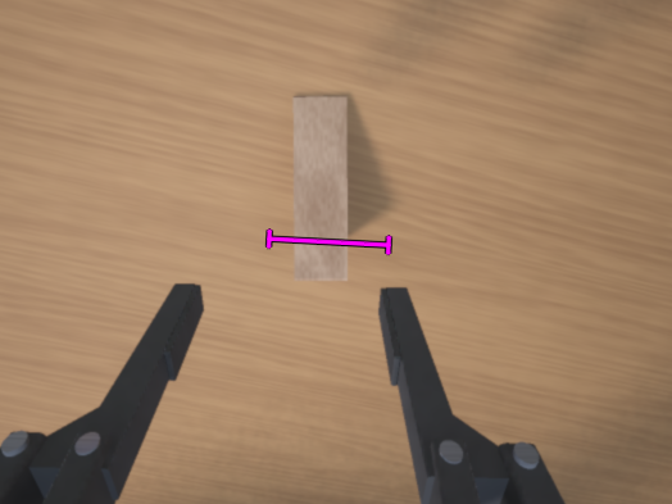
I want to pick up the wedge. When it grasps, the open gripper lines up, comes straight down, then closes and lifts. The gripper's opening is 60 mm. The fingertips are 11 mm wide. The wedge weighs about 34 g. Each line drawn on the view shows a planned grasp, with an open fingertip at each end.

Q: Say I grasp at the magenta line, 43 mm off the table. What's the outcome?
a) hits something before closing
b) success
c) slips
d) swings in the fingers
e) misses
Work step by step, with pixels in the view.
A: Open fingertips: [269, 238] and [388, 245]
Way in: clear.
Between the pads: nothing. They close 8 mm short of it.
Answer: e
